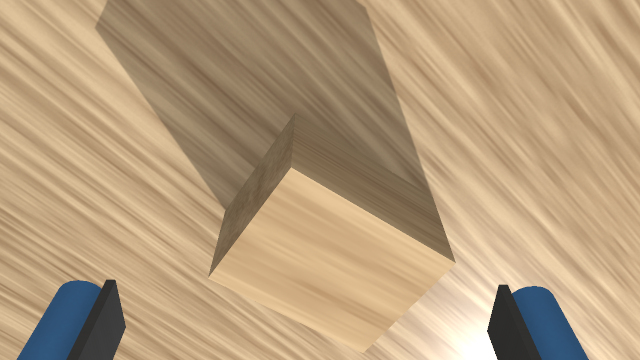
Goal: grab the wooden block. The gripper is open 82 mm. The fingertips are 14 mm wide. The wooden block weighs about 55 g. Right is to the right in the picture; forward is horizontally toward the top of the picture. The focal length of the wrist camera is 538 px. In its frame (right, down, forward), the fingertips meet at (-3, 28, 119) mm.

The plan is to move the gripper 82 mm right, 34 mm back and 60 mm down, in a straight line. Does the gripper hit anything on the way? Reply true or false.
true

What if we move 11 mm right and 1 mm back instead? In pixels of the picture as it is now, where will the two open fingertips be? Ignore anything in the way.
(171, 306) and (539, 311)

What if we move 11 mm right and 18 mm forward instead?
(159, 237) and (559, 242)
